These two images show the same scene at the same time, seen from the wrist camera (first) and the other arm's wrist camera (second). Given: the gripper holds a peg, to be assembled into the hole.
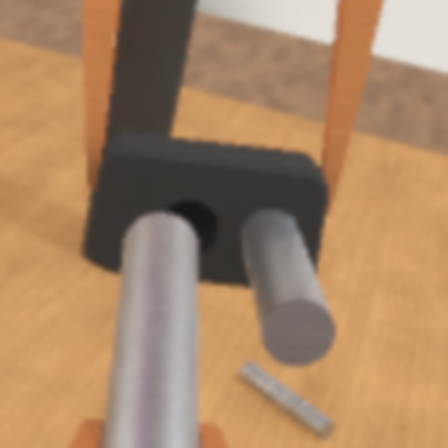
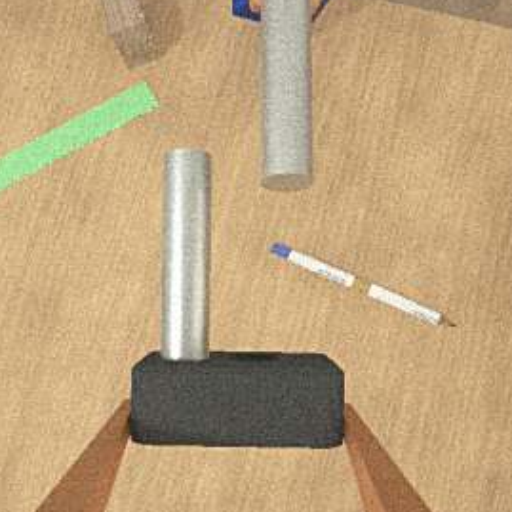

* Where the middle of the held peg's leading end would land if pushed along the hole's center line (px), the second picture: x=284, y=364
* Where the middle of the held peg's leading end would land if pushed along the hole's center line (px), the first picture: x=162, y=182
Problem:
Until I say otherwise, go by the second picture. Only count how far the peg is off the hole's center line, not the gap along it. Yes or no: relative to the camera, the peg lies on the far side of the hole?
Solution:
No
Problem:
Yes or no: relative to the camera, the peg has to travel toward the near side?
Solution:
No
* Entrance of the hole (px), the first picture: x=188, y=229
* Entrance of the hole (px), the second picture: x=254, y=357
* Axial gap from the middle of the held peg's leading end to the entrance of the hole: 45.4 mm
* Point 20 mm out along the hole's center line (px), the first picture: x=190, y=257
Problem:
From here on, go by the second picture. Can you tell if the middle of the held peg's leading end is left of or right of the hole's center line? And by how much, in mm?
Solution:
Right, 7.8 mm
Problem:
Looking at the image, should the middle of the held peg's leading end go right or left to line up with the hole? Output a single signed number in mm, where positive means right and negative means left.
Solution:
-7.8
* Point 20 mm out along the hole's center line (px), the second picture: x=255, y=283
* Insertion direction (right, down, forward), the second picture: [-0.02, 1.00, 0.01]
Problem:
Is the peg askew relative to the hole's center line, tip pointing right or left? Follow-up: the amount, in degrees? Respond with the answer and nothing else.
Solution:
Right, 1 degree
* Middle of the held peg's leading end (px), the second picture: x=287, y=183
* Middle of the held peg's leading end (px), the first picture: x=160, y=245
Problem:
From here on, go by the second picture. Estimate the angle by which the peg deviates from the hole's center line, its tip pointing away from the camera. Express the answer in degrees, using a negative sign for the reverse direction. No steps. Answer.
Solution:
-10
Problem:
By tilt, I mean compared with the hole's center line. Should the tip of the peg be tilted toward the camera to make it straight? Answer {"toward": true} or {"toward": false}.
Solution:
{"toward": false}
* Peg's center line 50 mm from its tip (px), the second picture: x=285, y=4
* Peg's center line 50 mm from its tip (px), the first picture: x=151, y=419
